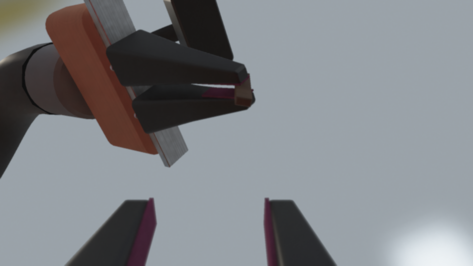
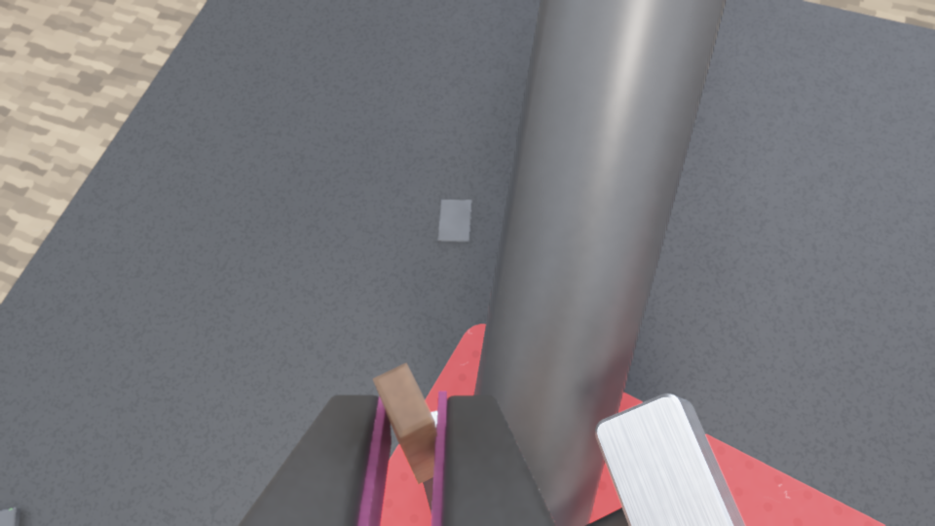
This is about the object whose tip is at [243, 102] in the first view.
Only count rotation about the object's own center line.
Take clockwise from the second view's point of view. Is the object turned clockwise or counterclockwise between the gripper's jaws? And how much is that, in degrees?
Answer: Counterclockwise, 27°
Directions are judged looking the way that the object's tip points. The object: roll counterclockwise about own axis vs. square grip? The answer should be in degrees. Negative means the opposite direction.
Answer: +27
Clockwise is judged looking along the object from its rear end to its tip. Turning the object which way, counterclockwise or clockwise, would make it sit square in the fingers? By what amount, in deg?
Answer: Clockwise, 27°
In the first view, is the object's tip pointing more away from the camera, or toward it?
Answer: Toward
